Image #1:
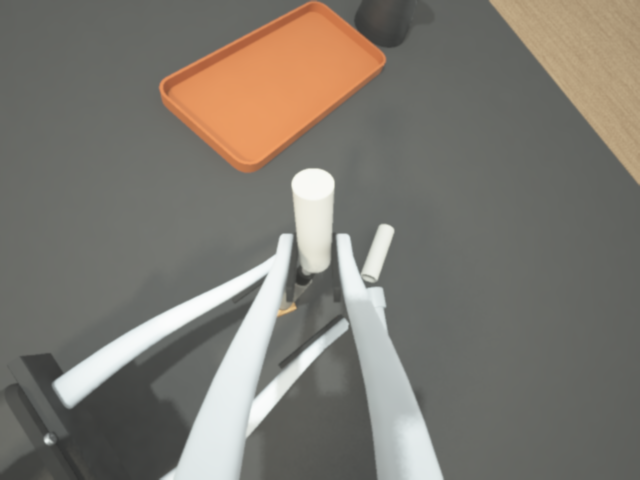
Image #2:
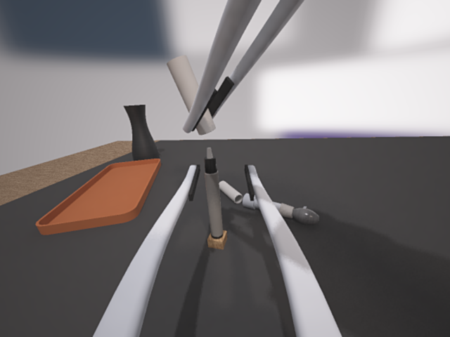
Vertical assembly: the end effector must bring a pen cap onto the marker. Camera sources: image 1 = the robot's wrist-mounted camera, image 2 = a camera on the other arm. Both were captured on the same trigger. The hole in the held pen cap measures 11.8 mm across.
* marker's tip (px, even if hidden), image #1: (310, 265)
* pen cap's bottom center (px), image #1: (315, 259)
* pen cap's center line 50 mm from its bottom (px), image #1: (313, 185)
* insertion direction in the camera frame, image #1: [-0.25, 0.37, 0.89]
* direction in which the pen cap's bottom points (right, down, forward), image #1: [0.00, 0.55, 0.83]
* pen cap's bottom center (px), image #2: (207, 131)
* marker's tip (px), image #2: (208, 147)
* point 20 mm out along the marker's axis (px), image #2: (206, 122)
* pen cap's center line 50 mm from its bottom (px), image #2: (177, 61)
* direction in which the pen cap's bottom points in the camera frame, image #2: [0.36, 0.84, 0.41]
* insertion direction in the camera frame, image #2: [0.06, 0.93, 0.36]
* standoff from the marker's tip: 13.7 mm
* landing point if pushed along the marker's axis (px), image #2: (209, 148)
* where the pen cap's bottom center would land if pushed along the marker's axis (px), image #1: (308, 268)
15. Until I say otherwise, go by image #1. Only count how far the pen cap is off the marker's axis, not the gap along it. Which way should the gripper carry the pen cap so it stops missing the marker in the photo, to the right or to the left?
It should carry it to the right.
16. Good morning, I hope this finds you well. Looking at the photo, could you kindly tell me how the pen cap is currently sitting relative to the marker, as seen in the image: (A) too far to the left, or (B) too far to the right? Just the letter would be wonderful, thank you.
A
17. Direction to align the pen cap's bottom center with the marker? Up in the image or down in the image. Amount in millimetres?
up, 1.6 mm
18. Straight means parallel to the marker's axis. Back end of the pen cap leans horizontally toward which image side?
Left
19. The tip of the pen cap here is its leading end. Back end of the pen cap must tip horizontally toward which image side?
Right
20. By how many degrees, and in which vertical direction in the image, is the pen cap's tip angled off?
11° down
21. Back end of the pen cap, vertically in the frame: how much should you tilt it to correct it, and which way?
11°, down
